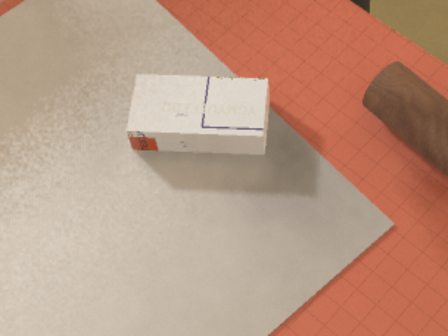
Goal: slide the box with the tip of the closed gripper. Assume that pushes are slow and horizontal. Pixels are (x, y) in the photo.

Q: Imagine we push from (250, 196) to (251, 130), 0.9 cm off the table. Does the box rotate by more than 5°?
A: Yes
